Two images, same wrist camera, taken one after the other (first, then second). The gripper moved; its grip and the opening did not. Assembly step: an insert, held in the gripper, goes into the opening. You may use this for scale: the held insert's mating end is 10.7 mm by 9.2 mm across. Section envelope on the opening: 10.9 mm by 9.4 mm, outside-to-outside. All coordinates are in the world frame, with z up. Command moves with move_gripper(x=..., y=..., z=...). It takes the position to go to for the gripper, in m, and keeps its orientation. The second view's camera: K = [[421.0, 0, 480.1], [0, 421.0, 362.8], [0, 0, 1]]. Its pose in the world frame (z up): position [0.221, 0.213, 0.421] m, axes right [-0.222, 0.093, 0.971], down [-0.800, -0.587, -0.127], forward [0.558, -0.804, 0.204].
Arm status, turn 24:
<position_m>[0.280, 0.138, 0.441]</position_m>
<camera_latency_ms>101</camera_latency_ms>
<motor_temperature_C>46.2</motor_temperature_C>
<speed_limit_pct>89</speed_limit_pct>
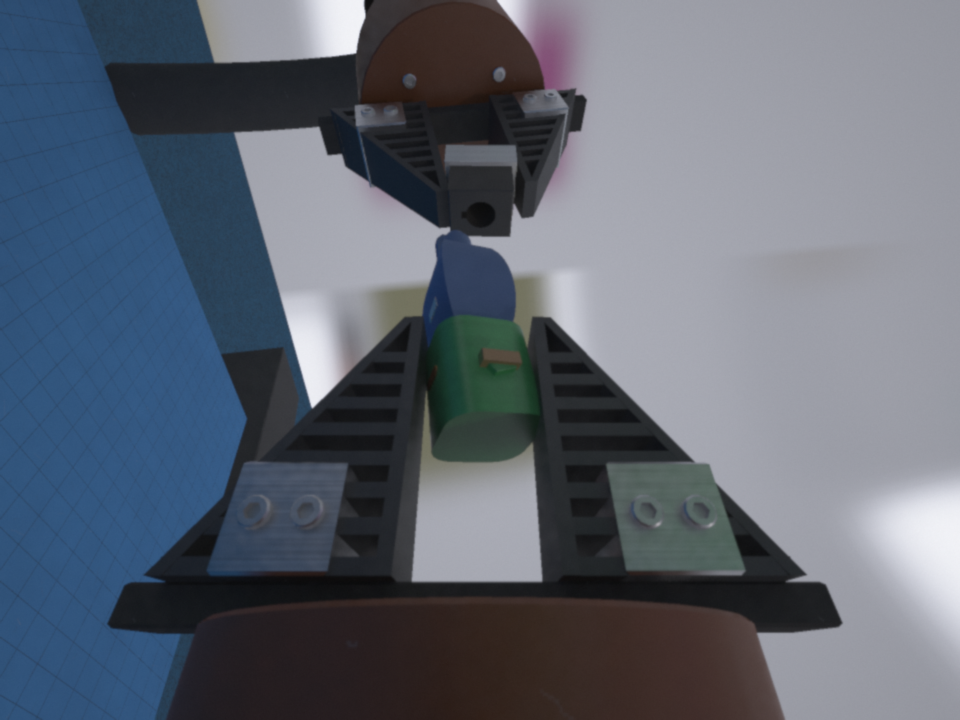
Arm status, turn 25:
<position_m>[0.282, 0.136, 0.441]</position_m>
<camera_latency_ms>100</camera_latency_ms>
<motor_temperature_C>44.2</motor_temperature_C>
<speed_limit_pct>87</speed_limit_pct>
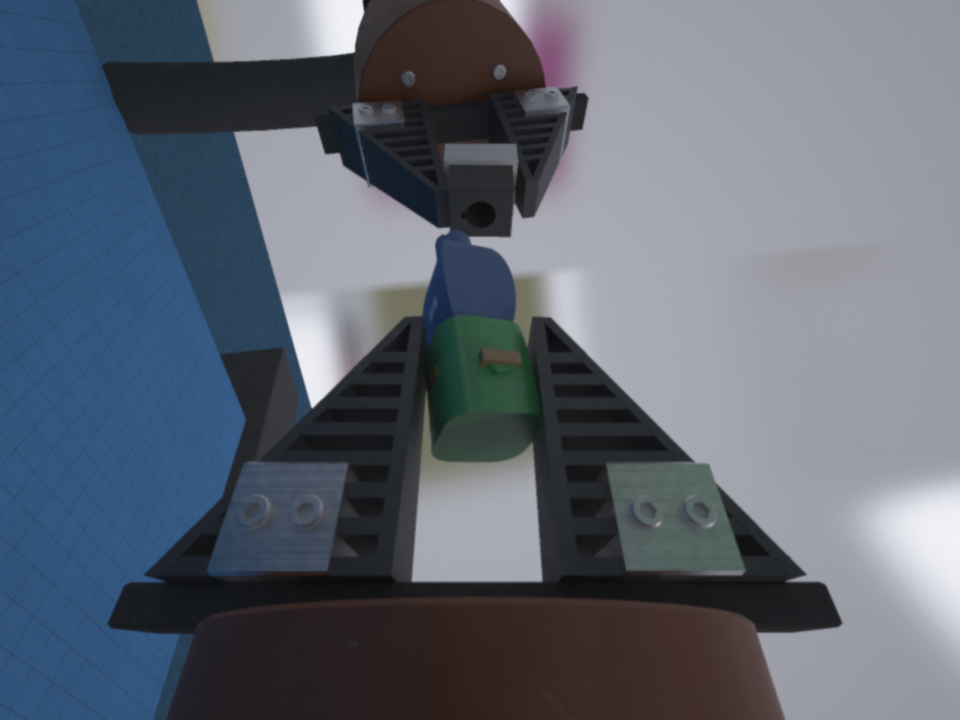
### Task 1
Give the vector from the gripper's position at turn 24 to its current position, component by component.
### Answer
[0.002, -0.002, 0.000]
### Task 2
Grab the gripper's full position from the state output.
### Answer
[0.282, 0.136, 0.441]
